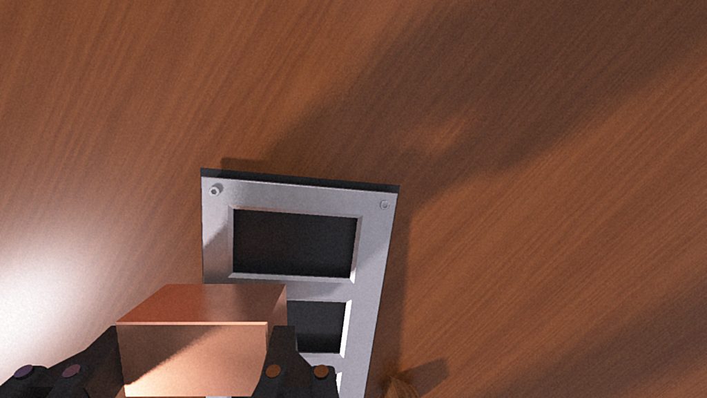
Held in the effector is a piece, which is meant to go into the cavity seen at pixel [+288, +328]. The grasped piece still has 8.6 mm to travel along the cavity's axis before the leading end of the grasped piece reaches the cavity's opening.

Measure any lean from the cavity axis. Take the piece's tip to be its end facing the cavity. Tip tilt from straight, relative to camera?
6° away from the camera.

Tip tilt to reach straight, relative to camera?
6° toward the camera.

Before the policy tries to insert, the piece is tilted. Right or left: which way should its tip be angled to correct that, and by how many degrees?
Left, 8 degrees

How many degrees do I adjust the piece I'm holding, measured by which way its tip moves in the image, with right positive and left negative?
-8°

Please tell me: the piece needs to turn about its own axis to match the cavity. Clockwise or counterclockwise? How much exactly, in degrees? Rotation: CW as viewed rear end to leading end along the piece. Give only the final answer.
6° clockwise

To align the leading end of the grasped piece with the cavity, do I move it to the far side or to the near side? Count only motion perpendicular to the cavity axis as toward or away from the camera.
far side
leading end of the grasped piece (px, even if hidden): (228, 314)
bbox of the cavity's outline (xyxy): [231, 299, 347, 354]
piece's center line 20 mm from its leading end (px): (210, 339)
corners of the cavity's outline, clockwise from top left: (231, 299), (347, 303), (340, 354), (231, 353)
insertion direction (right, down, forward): [-0.11, -0.32, 0.94]
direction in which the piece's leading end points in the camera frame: [0.00, -0.18, 0.98]
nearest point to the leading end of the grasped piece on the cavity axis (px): (287, 340)
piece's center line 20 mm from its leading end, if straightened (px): (216, 345)
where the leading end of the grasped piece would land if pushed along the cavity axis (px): (233, 302)
